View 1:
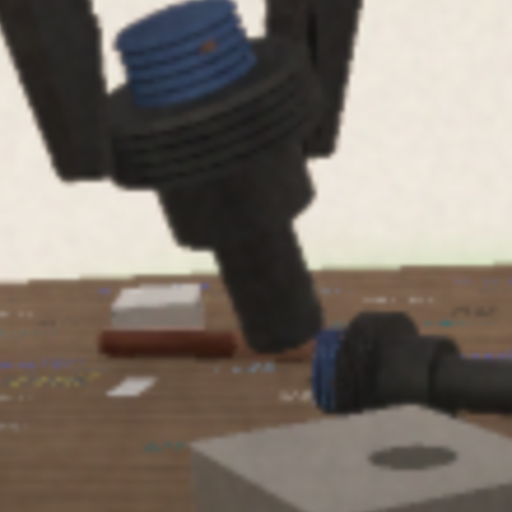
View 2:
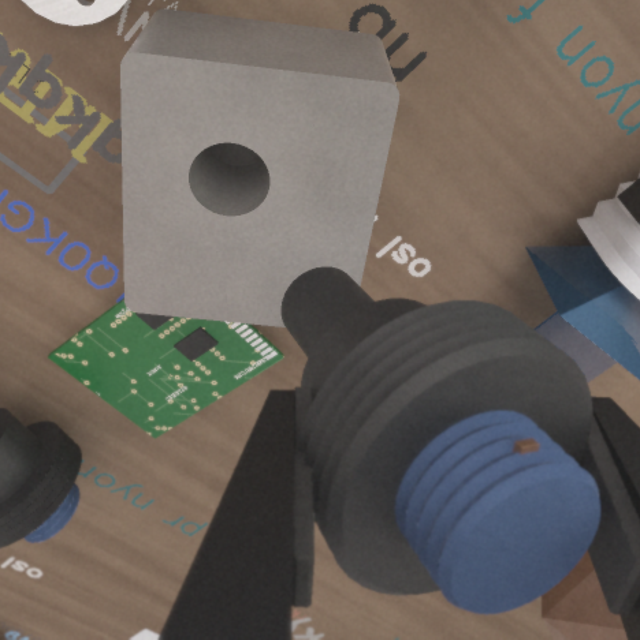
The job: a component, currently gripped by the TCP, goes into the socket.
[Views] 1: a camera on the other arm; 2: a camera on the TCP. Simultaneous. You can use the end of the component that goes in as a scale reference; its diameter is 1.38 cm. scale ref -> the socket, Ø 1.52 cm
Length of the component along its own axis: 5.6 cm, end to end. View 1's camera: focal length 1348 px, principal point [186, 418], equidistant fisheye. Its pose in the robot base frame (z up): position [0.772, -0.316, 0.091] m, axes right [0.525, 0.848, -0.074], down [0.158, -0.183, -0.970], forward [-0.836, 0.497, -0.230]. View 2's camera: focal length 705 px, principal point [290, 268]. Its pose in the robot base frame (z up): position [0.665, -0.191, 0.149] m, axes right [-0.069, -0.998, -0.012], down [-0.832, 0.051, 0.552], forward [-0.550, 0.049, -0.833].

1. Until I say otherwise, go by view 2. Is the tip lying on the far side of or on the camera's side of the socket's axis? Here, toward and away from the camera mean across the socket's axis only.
far side

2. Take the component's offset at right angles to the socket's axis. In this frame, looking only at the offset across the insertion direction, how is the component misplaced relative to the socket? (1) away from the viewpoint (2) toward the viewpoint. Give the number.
1

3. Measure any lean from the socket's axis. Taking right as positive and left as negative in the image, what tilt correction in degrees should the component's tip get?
21°

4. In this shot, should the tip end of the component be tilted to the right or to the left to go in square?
It should be tilted to the right.

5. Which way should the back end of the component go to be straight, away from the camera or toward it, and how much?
Away from the camera, 9 degrees.

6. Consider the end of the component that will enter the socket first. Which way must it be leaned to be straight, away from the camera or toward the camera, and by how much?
Toward the camera, 9°

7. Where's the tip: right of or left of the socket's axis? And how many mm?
right, 17 mm

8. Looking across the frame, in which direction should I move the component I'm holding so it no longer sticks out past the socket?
To the left.

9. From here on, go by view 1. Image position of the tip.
[286, 332]

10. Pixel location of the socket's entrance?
[413, 457]

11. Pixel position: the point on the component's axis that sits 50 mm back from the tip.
[185, 53]

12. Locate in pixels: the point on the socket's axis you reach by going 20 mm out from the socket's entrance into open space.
[408, 339]

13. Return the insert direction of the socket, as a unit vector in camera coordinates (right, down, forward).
[0.07, 0.97, 0.23]

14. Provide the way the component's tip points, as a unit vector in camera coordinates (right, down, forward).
[0.33, 0.81, 0.48]

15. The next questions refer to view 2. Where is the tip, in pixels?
[317, 302]

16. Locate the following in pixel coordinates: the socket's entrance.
[229, 180]

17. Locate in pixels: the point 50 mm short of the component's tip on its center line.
[493, 507]

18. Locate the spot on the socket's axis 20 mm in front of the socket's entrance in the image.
[218, 235]

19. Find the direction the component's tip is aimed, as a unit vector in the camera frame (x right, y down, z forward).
[-0.35, -0.41, 0.84]

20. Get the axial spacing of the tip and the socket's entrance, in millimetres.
22 mm

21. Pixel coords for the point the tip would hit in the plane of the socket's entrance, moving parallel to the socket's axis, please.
[315, 235]

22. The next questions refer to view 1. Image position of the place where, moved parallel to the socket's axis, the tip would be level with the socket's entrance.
[294, 461]
